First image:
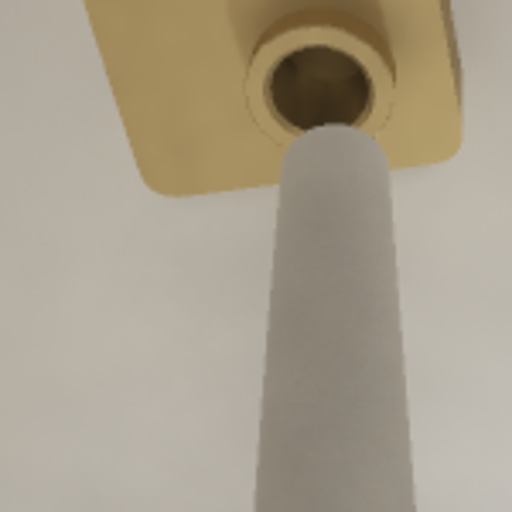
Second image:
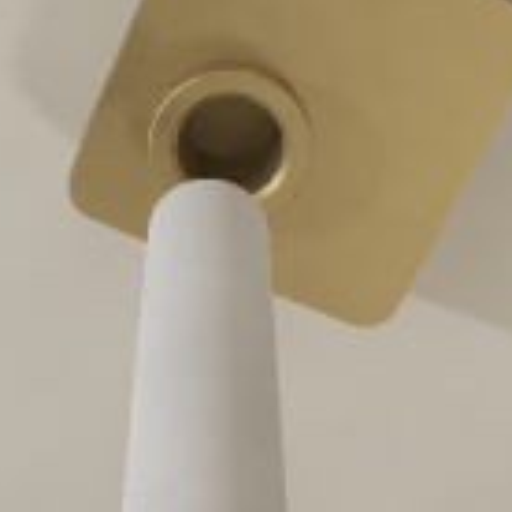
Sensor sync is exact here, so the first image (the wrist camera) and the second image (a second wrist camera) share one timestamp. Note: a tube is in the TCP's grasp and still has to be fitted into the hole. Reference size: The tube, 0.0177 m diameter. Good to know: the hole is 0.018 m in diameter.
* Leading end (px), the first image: (335, 172)
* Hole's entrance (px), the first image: (318, 94)
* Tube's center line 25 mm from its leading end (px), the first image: (334, 258)
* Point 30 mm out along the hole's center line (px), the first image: (300, 186)
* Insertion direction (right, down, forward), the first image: [0.03, -0.49, 0.87]
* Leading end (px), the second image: (208, 232)
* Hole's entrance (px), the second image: (230, 150)
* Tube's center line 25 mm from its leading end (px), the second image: (207, 324)
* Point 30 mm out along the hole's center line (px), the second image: (230, 220)
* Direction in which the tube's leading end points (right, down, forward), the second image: [-0.05, -0.44, 0.90]
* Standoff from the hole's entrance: 25.1 mm
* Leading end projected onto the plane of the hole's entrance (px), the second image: (210, 173)
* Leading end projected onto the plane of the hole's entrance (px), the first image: (346, 97)
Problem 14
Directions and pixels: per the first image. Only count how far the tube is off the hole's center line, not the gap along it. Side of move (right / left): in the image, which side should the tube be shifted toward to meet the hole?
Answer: Left
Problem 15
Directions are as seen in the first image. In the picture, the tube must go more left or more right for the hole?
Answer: More left
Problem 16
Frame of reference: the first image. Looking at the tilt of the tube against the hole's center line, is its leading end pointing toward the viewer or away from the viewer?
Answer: Away
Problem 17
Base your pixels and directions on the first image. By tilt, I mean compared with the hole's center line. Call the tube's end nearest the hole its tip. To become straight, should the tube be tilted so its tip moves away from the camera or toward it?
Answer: It should be tilted so its tip moves toward the camera.
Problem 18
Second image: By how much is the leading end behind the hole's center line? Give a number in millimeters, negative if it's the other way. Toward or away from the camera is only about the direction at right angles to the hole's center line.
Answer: 4.0
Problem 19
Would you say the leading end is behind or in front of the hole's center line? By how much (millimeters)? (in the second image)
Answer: 4.0 mm behind
